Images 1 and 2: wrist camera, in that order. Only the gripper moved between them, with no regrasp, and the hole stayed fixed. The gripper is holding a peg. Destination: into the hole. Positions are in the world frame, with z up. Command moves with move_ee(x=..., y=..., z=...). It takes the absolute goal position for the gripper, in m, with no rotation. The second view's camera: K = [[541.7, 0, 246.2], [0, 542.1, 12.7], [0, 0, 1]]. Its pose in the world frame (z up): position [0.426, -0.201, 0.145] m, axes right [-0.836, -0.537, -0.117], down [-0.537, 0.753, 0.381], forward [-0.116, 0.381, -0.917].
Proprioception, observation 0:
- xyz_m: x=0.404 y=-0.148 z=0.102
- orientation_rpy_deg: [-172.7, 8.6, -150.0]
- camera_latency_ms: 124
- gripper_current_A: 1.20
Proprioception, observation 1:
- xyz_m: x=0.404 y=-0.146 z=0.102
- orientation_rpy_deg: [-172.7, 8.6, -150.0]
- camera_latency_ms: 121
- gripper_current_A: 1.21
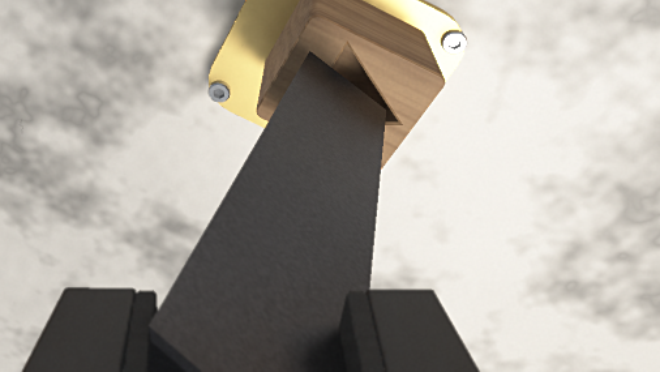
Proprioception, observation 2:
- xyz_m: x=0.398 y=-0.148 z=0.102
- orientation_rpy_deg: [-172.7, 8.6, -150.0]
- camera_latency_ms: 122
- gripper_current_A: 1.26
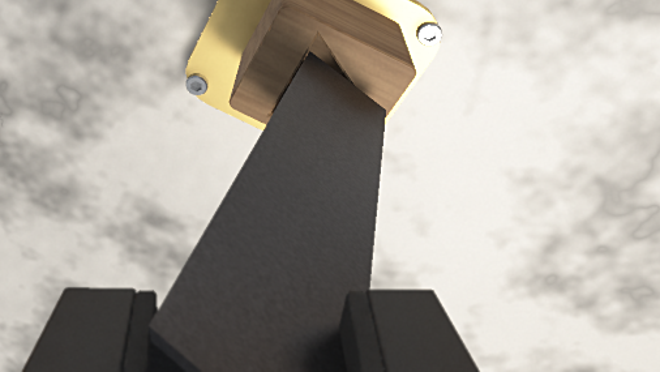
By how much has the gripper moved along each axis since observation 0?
x=-0.006 y=0.000 z=0.000
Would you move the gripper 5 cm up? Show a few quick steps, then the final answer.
Now at x=0.398 y=-0.148 z=0.102
Move by x=0.000 y=0.000 z=0.050
x: 0.398 + 0.000 = 0.398
y: -0.148 + 0.000 = -0.148
z: 0.102 + 0.050 = 0.152
Answer: move_ee(x=0.398, y=-0.148, z=0.152)
